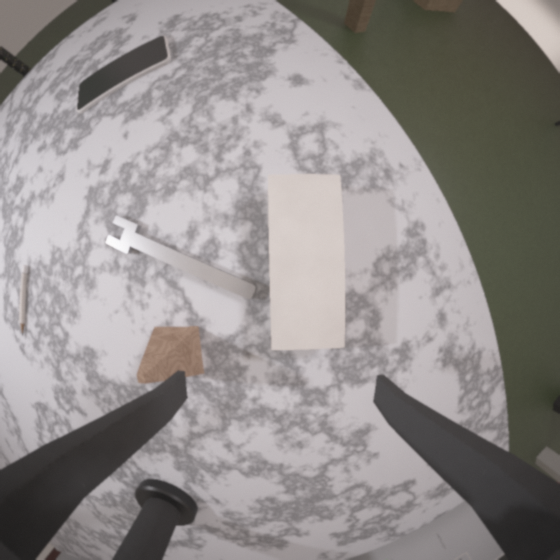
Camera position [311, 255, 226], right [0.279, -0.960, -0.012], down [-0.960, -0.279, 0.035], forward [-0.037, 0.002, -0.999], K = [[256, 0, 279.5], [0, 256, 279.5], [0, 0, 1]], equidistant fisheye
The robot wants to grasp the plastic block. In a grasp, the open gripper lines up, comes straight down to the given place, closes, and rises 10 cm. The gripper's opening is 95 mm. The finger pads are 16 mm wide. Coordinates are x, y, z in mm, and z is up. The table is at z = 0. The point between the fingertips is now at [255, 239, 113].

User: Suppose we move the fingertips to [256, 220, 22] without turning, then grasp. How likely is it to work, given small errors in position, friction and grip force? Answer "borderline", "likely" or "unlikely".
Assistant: likely

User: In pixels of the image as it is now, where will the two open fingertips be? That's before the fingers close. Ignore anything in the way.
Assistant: [247, 345] and [360, 346]
